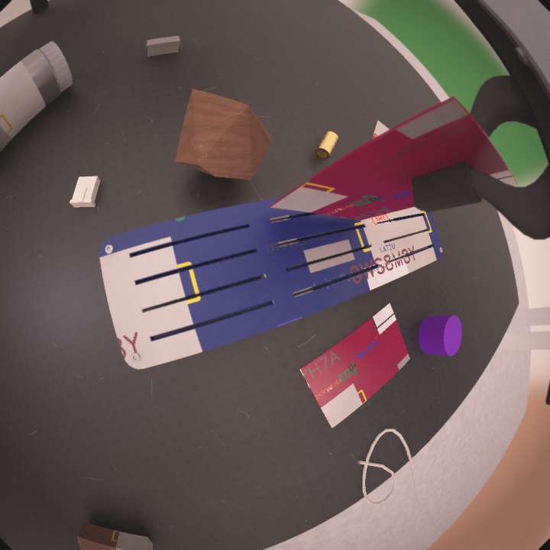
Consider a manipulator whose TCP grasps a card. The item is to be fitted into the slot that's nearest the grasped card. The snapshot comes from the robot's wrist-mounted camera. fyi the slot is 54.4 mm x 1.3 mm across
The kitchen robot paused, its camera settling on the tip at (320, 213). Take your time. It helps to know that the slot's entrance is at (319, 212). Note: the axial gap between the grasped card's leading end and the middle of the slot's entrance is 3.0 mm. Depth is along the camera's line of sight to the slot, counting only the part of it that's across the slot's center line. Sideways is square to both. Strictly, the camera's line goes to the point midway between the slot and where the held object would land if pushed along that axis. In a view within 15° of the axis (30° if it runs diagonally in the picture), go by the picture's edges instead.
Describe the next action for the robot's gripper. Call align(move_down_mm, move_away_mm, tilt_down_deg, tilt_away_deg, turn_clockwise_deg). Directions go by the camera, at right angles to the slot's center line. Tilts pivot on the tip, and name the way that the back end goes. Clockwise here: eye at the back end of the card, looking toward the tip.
align(-0.8, 2.3, -10, 2, -15)
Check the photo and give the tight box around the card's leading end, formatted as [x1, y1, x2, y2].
[272, 206, 358, 220]
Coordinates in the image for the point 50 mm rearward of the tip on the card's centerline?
(400, 183)
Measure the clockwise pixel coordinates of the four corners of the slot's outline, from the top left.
(272, 219), (356, 205), (357, 207), (273, 221)
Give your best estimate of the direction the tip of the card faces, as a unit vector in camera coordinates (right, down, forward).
[-0.38, 0.00, 0.92]
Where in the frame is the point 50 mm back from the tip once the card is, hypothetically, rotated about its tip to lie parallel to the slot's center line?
(388, 161)
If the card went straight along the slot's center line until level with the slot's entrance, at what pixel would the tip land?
(317, 215)
